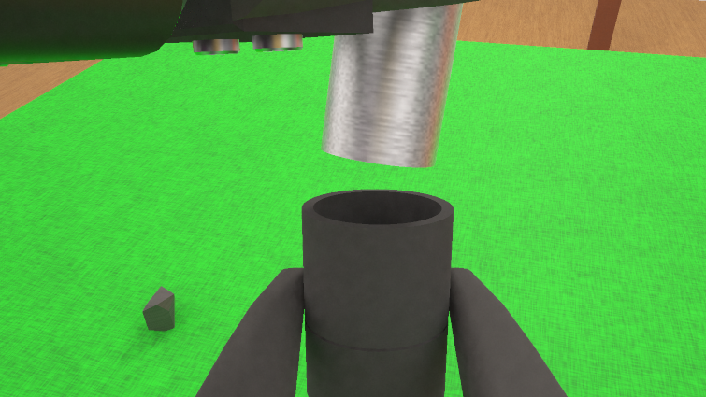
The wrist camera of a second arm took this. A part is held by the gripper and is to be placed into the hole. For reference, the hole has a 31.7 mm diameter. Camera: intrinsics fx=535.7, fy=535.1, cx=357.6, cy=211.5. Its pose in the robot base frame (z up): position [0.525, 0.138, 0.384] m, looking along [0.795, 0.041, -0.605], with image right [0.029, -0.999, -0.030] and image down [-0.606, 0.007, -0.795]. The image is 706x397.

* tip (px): (377, 156)
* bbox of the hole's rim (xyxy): [313, 191, 441, 224]
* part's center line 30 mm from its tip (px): (397, 26)
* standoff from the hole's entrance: 12.5 mm
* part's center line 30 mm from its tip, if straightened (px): (379, 24)
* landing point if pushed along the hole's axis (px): (377, 206)
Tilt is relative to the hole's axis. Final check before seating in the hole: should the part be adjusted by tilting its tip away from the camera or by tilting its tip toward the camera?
It should be adjusted by tilting its tip 3° away from the camera.
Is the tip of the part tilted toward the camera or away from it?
toward
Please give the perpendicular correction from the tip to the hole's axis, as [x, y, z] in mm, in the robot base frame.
[0.0, 0.0, 0.0]
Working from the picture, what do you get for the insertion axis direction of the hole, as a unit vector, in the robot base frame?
[-0.37, 0.02, -0.93]
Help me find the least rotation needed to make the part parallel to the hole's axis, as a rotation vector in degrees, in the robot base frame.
[-7, -3, 3]
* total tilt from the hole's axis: 8°
